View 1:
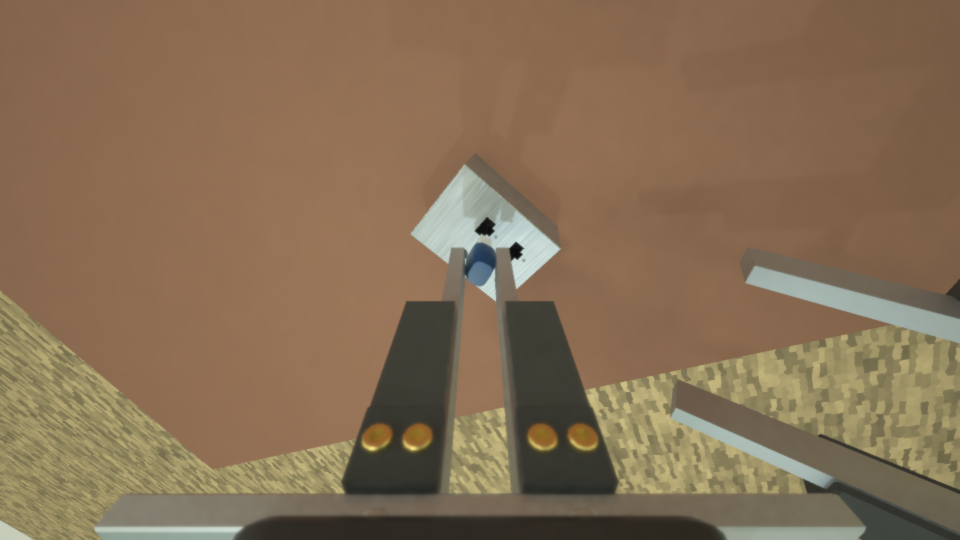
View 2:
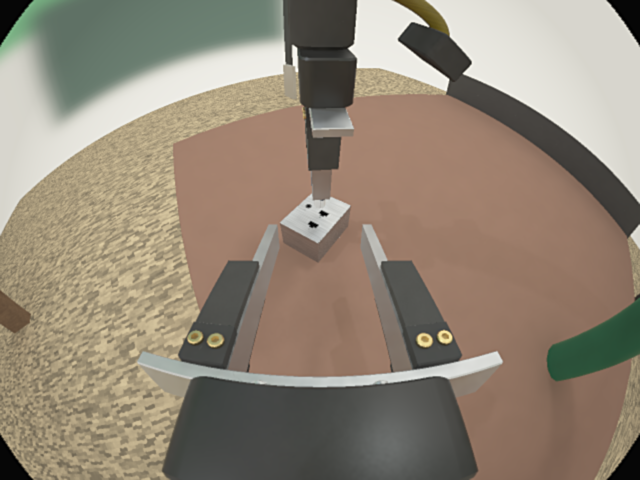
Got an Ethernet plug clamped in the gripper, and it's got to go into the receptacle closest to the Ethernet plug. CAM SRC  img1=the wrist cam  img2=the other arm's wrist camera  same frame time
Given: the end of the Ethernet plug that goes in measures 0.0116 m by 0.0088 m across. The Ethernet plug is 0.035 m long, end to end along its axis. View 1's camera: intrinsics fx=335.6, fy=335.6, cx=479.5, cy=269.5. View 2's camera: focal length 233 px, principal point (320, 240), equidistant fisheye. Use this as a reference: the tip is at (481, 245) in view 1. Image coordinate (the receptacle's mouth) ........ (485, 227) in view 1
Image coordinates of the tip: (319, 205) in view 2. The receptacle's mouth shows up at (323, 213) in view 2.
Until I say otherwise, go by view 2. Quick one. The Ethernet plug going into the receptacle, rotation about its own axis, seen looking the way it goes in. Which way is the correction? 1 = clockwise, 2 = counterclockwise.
1
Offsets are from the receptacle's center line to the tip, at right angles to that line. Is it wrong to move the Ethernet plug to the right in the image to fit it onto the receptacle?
No
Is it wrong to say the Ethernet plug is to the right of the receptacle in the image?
Yes
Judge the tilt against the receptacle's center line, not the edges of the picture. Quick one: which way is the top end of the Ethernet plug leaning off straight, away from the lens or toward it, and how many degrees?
Toward the lens, 7°
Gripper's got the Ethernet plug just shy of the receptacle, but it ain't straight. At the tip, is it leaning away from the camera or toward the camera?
Away
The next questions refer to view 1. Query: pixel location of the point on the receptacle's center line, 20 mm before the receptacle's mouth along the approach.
(480, 241)
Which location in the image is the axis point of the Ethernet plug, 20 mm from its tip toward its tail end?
(480, 260)
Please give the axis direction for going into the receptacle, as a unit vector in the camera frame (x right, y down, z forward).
[0.14, -0.46, 0.88]
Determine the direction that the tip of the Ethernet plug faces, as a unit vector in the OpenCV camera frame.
[0.02, -0.45, 0.89]
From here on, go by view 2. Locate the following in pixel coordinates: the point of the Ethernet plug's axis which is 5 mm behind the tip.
(319, 202)
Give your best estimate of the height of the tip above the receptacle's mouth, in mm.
13
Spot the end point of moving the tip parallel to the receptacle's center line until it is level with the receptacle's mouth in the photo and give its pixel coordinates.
(319, 213)
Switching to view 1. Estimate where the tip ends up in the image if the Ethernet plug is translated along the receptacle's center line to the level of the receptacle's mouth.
(484, 236)
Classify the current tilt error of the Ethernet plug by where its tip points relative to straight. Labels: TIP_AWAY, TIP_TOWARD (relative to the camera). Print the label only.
TIP_AWAY
